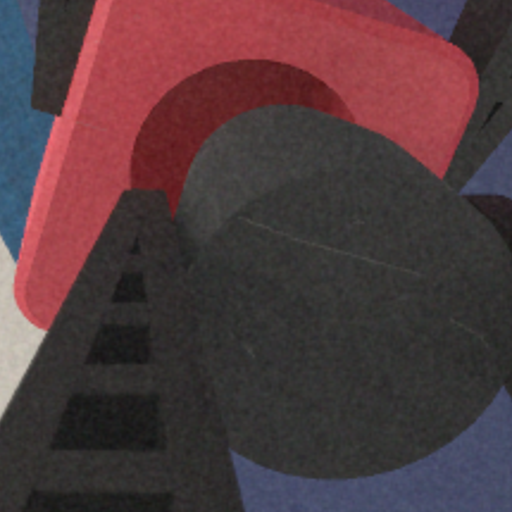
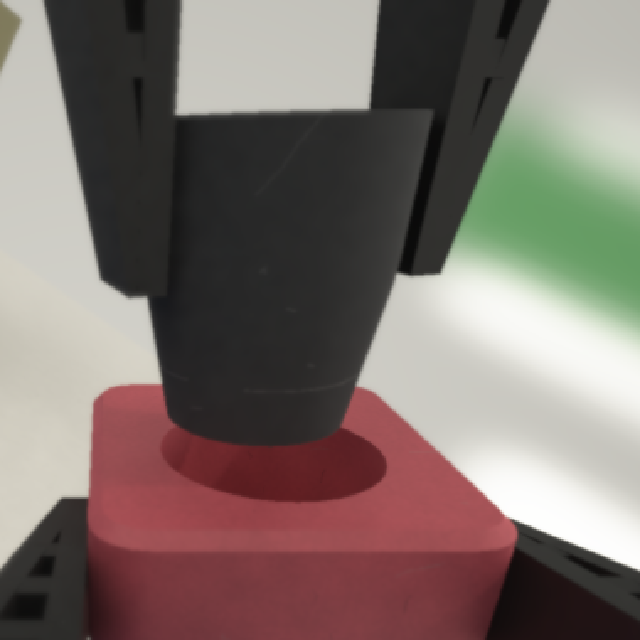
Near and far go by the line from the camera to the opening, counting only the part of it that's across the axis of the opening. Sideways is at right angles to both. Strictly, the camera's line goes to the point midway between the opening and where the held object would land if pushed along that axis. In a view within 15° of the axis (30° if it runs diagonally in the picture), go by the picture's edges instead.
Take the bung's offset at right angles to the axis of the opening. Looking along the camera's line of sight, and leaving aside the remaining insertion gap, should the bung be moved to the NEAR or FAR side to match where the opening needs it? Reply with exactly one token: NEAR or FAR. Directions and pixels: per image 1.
NEAR
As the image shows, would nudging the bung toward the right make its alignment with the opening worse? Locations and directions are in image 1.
Yes
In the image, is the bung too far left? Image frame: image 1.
No
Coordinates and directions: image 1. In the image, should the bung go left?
Yes
